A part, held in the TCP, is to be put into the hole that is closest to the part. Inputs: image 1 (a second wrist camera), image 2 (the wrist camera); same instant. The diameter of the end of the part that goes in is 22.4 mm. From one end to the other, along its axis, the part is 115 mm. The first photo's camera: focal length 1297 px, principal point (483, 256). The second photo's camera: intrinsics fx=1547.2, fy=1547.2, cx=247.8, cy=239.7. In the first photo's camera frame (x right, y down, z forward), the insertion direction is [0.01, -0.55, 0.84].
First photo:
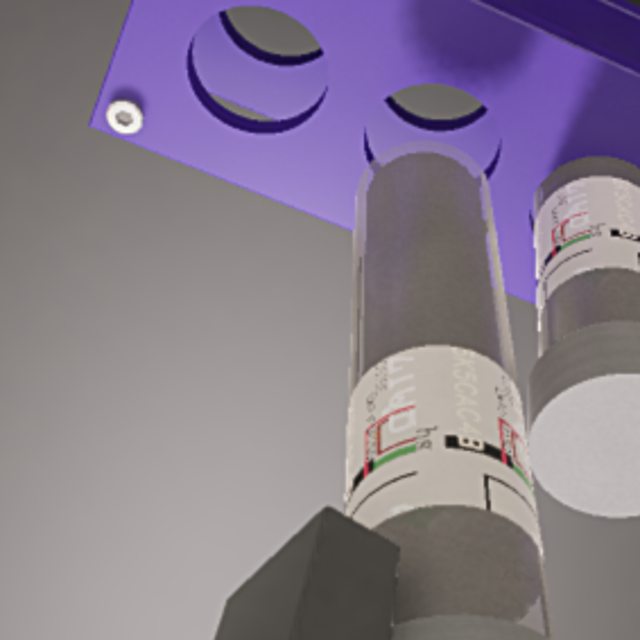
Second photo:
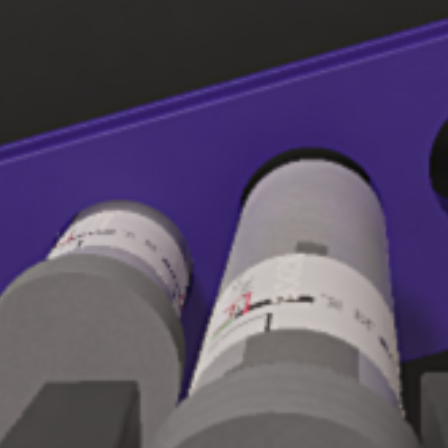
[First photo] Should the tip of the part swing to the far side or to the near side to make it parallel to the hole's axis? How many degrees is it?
1° to the near side
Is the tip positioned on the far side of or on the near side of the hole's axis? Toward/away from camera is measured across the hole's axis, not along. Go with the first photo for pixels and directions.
Far side
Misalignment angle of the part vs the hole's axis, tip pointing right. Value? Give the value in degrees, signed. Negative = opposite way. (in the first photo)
-4
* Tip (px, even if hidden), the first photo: (423, 197)
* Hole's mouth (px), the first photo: (432, 145)
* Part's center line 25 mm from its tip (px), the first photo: (427, 280)
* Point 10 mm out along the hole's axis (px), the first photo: (429, 173)
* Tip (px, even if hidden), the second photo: (312, 229)
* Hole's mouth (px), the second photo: (310, 219)
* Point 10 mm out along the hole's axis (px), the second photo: (311, 230)
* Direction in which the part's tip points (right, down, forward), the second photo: [0.06, -0.25, 0.97]
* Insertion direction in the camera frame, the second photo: [0.01, -0.19, 0.98]
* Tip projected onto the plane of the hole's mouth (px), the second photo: (310, 211)
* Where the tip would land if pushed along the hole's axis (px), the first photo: (427, 150)
